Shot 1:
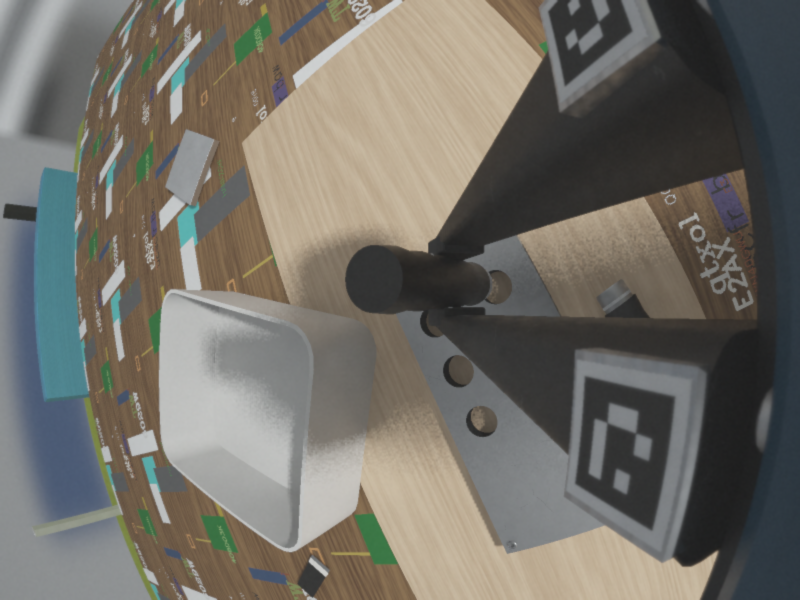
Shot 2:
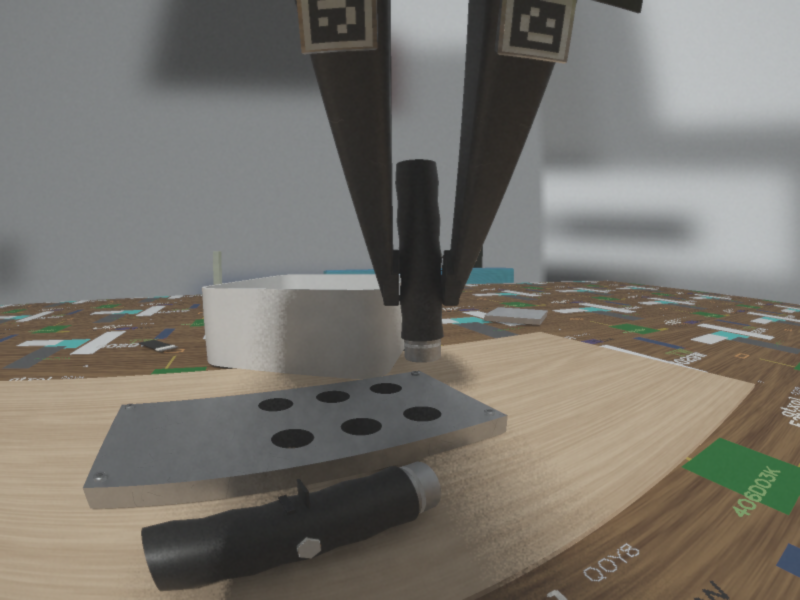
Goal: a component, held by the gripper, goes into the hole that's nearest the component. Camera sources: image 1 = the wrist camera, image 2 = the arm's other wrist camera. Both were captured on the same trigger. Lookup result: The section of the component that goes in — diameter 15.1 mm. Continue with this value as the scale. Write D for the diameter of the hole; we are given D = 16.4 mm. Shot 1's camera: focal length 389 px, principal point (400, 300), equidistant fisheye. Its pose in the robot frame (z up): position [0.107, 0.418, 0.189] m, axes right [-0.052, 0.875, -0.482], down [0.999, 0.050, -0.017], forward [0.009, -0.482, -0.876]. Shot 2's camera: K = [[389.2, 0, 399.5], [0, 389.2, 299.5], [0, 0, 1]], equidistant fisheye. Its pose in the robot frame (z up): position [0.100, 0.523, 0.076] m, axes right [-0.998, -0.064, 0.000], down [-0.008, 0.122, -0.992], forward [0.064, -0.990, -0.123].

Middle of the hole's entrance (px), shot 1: (495, 287)
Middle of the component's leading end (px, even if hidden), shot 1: (475, 284)
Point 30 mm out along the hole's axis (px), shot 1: (476, 283)
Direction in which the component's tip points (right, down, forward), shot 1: [0.48, -0.02, 0.88]
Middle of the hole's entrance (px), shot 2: (422, 413)
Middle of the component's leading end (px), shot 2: (422, 357)
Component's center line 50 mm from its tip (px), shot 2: (419, 235)
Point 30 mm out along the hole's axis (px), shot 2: (423, 345)
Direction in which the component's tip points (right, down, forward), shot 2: [0.04, 0.99, 0.12]
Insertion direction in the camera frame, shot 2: [0.00, 0.99, 0.12]
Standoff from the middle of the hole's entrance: 24.3 mm
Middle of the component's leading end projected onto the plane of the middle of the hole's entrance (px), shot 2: (422, 411)
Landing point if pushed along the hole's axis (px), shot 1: (491, 287)
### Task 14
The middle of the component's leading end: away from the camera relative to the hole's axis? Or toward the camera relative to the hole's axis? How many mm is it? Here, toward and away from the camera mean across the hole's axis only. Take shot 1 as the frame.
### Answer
Away, 2.1 mm
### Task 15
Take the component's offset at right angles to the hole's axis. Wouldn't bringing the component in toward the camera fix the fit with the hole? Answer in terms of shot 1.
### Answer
Yes
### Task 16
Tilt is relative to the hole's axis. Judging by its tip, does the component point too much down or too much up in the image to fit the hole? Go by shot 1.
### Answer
up
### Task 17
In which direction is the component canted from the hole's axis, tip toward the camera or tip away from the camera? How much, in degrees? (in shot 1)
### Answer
Away, 0.4°
